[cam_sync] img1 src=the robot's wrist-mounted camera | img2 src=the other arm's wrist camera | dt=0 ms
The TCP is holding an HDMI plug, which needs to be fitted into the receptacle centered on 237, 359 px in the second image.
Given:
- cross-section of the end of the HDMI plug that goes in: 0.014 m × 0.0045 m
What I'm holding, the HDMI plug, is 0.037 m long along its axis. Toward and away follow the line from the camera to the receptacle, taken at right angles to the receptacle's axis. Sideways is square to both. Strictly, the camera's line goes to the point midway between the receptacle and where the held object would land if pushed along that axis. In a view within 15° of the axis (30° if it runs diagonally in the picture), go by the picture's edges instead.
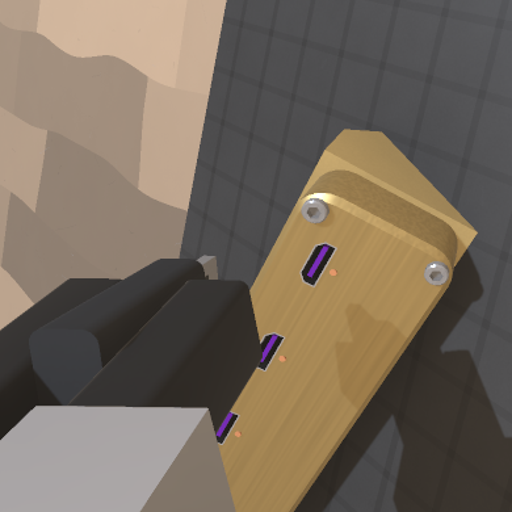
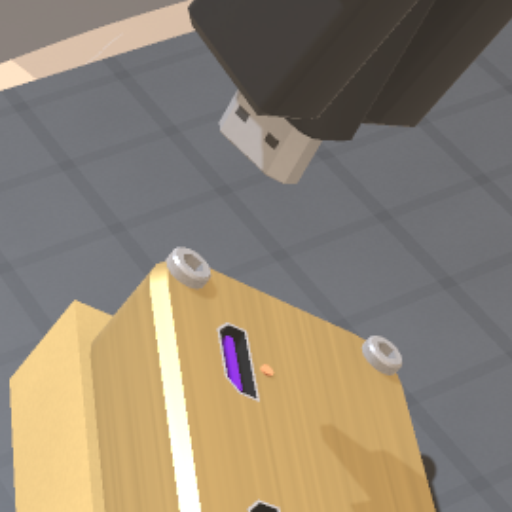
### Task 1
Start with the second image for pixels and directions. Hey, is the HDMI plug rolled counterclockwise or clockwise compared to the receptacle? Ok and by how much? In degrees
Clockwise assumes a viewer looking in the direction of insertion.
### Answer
31° counterclockwise
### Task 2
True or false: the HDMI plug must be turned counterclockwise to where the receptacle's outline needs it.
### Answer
False
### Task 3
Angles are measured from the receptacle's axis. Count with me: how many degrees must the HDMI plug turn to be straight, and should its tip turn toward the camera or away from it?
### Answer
4 degrees, away from the camera.
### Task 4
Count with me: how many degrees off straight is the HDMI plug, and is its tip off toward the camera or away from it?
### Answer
4 degrees, toward the camera.
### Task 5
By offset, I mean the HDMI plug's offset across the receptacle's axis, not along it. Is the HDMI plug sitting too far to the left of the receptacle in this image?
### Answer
Yes
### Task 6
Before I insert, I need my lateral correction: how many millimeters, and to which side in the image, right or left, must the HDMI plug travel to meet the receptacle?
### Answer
17 mm, right
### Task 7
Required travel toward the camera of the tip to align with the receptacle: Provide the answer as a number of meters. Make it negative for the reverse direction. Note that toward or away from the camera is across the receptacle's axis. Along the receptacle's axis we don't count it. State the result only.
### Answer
-0.005
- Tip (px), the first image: [209, 285]
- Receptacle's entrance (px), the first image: [316, 263]
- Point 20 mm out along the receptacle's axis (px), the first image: [287, 309]
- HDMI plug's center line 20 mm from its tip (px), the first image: [146, 333]
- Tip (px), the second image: [252, 154]
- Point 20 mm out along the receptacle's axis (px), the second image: [319, 266]
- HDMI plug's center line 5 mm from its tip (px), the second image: [270, 123]
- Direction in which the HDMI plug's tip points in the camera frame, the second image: [-0.51, 0.79, 0.35]
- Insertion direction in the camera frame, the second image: [-0.63, 0.67, 0.41]
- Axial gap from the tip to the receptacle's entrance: 0.029 m
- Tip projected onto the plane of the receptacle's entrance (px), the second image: [135, 295]
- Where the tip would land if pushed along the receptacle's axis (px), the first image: [266, 222]
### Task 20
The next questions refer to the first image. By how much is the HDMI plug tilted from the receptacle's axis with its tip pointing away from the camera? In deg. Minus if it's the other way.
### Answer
8
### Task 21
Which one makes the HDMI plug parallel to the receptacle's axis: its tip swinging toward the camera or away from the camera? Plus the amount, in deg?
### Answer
8° toward
